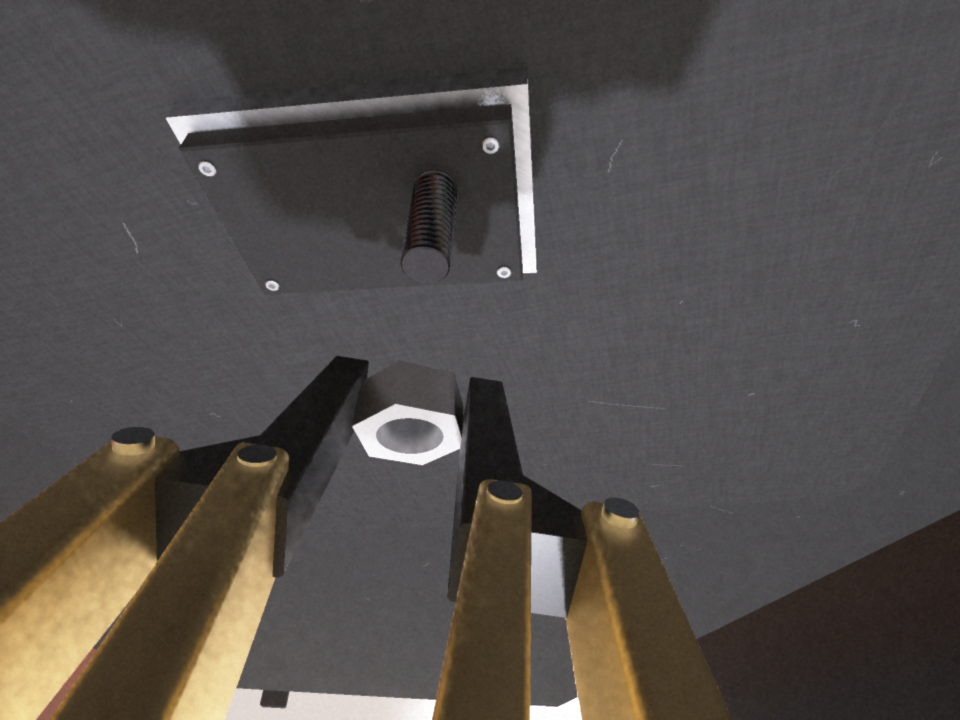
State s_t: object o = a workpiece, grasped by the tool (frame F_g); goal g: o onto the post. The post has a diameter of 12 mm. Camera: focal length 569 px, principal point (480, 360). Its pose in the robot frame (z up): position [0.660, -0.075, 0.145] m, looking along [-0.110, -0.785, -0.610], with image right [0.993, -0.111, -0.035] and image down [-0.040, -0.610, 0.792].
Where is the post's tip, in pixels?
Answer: (425, 266)
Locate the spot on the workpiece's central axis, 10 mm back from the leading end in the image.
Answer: (410, 436)
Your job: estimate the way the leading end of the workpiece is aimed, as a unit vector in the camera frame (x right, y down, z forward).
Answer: [-0.03, -0.77, 0.63]
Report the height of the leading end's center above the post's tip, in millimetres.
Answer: 33.5 mm
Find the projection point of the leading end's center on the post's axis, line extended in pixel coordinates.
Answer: (409, 383)
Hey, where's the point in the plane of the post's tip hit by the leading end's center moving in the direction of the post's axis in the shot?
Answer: (427, 277)
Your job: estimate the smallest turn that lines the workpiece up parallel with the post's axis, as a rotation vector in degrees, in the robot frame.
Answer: [1, -4, 0]
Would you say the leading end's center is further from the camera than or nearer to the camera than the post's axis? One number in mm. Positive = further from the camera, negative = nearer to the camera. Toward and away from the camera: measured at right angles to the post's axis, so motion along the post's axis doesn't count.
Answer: 3.4
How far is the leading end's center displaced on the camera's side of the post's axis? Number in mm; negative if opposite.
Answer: -3.4
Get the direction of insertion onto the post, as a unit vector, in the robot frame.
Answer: [0.00, 0.00, -1.00]
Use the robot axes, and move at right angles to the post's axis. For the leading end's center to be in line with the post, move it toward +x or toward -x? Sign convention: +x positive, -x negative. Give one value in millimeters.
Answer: 0.1
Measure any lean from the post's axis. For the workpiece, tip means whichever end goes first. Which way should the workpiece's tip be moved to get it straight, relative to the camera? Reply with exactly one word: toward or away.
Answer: toward
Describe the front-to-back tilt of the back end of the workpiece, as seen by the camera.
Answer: Leaning toward the camera
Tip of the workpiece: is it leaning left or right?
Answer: Left.
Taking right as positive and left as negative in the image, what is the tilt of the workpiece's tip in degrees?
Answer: -4°
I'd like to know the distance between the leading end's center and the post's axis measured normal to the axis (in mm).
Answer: 3.5 mm
